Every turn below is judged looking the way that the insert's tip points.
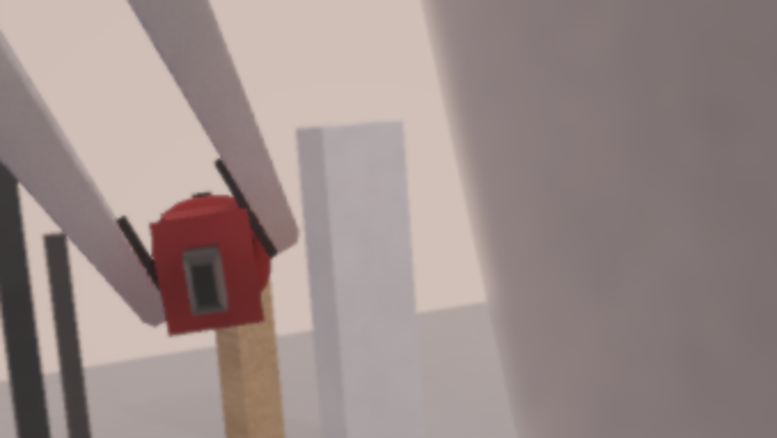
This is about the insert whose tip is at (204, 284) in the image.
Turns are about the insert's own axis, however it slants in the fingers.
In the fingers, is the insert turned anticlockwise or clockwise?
anticlockwise
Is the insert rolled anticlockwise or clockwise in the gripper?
anticlockwise
